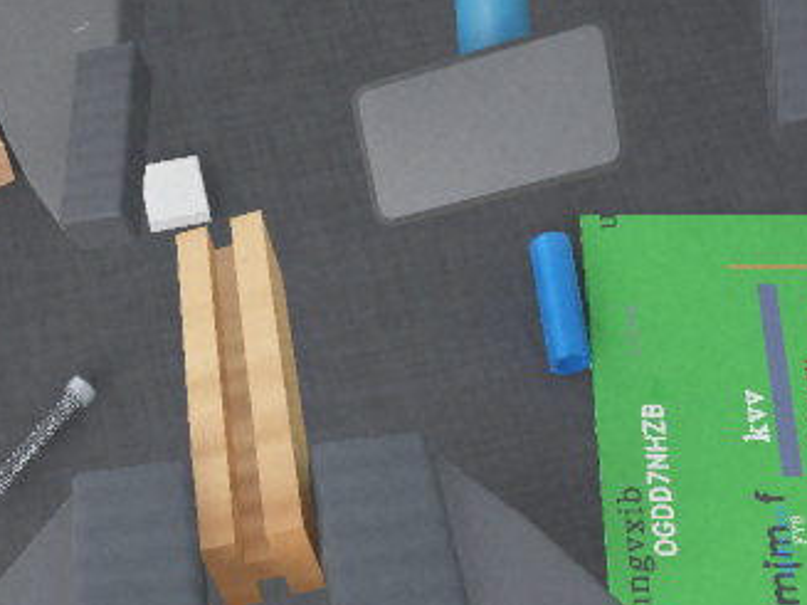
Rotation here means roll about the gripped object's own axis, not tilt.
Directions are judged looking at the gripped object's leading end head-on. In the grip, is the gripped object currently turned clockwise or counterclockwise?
clockwise
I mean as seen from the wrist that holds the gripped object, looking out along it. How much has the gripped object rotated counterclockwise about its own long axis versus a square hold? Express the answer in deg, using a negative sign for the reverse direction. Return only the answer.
11
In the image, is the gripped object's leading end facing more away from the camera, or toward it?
away
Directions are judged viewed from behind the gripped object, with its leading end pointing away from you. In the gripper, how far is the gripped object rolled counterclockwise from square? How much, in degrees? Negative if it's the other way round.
11
